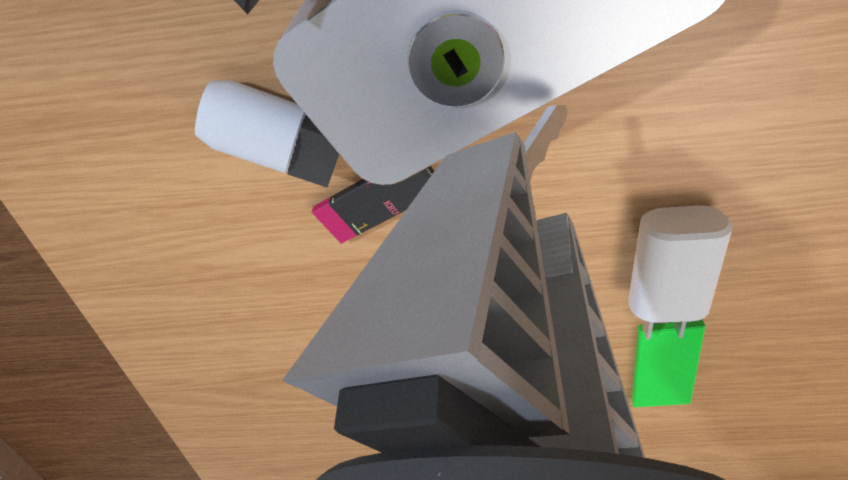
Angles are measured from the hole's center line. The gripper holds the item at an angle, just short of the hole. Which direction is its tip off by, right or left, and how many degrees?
Right, 32 degrees
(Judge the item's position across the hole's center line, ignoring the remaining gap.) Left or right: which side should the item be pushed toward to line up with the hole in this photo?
left
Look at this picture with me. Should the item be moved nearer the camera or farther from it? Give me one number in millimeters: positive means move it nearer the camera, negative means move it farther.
+18 mm
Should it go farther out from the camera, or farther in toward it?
Farther in toward the camera, 18 mm.
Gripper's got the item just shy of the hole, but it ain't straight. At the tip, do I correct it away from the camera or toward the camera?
Away
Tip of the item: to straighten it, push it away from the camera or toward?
Away
